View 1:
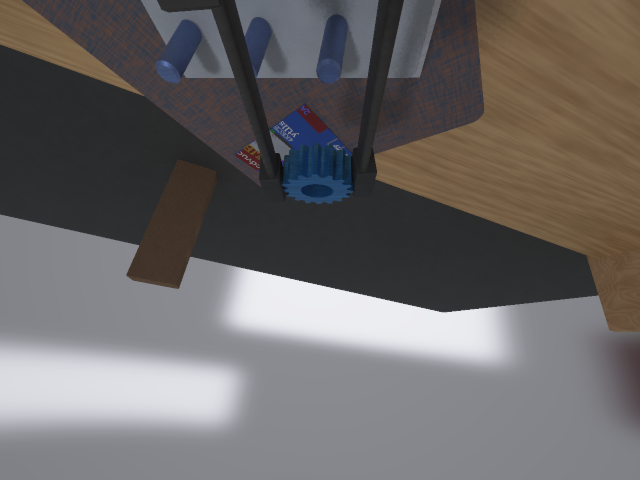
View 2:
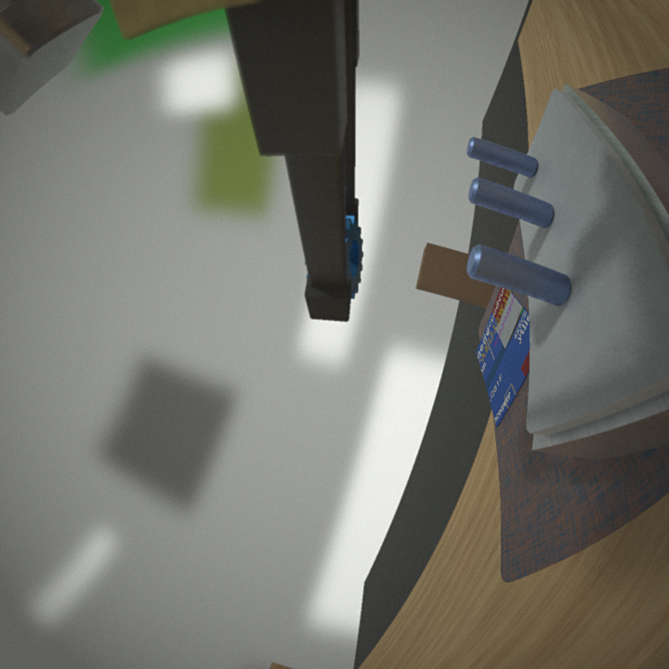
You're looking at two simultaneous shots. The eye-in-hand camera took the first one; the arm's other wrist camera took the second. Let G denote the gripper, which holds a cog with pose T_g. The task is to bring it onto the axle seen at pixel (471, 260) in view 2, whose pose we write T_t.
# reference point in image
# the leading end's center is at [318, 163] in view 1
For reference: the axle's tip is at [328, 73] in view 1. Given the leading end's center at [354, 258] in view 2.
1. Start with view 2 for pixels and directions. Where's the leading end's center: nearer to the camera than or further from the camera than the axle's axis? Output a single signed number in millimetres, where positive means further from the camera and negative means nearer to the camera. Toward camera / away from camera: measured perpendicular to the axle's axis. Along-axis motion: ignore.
14
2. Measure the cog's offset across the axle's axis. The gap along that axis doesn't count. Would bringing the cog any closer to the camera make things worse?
No
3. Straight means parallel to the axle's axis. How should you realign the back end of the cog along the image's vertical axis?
Tilt it up
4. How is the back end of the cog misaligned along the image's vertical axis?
Tilted down
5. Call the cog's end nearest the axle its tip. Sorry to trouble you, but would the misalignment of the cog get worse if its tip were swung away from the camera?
No
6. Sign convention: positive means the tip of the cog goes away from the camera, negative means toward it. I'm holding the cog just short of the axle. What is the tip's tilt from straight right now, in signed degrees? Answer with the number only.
-6
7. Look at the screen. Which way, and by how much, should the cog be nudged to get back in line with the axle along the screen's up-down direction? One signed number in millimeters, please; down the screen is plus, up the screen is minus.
-11 mm
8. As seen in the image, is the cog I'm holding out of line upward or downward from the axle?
downward
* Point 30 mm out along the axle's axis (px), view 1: [321, 112]
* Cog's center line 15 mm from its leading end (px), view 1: [317, 189]
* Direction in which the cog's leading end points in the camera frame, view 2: [0.95, 0.09, -0.29]
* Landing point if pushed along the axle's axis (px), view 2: [458, 284]
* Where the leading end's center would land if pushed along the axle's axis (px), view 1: [328, 102]
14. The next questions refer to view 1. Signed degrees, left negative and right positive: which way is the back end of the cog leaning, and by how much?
+6°
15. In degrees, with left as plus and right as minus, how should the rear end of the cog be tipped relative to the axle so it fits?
+6°
